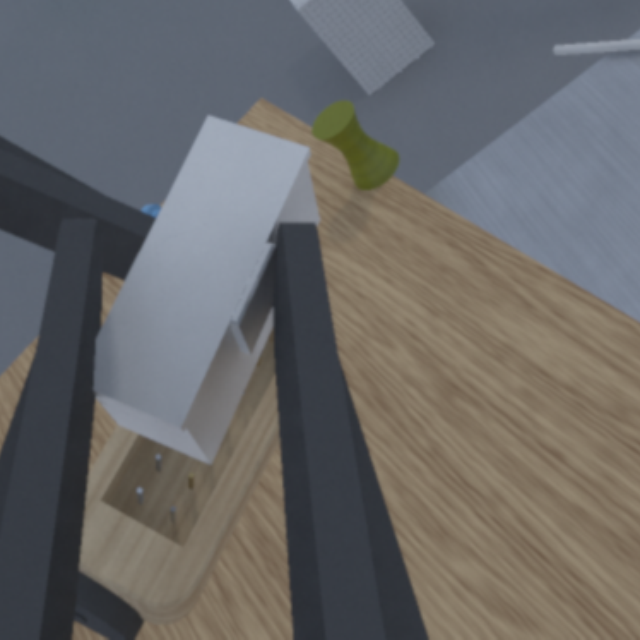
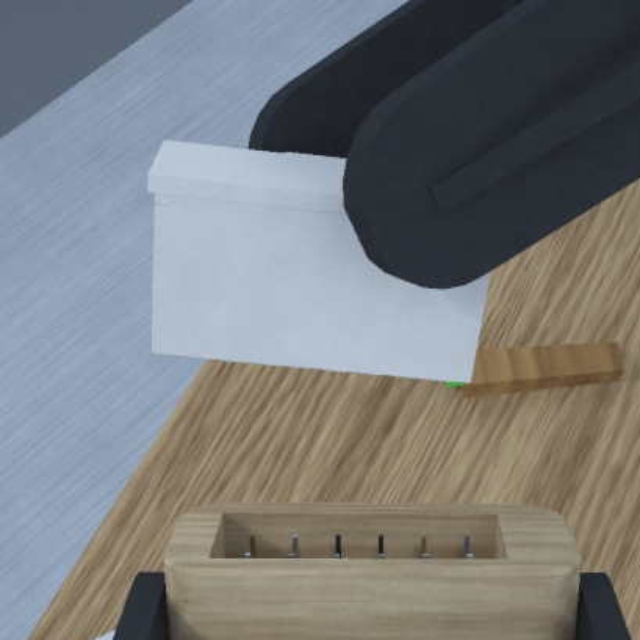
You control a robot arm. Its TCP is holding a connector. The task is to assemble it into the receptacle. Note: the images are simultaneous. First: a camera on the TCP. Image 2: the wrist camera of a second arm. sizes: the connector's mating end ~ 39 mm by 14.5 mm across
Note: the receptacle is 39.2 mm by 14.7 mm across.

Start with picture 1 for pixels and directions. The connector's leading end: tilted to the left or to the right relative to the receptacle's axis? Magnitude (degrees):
Right, 11°
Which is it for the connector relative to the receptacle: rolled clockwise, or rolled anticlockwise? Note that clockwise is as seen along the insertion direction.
Anticlockwise
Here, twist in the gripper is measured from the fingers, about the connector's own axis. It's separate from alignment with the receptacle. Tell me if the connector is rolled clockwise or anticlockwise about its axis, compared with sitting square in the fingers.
Clockwise
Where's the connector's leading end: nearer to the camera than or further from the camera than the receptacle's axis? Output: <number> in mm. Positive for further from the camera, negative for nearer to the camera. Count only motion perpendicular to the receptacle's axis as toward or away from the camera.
5.4
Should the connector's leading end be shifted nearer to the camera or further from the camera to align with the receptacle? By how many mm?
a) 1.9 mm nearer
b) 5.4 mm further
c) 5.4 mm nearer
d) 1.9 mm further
c
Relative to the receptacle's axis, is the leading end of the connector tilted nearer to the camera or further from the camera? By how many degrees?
Further, 3°
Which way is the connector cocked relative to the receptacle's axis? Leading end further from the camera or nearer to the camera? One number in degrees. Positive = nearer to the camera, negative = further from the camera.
-3
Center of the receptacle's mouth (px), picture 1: [201, 414]
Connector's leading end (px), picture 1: [222, 320]
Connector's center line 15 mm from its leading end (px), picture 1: [204, 281]
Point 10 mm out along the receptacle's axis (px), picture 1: [202, 393]
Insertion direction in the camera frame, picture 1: [-0.01, 0.51, 0.86]
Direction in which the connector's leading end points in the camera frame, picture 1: [0.18, 0.48, 0.86]
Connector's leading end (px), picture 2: [313, 345]
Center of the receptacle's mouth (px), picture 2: [359, 535]
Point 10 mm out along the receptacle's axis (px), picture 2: [359, 466]
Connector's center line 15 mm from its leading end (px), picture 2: [324, 231]
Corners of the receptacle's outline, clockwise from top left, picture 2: [222, 513], [497, 514], [508, 559], [208, 558]
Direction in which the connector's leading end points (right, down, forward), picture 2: [-0.12, 0.85, 0.51]
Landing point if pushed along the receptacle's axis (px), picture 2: [316, 535]
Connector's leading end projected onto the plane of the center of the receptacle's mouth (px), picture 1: [217, 382]
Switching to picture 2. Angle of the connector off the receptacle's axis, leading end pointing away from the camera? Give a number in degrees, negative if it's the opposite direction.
9
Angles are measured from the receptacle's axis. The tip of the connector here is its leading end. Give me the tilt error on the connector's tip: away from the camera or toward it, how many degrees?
Away from the camera, 9°
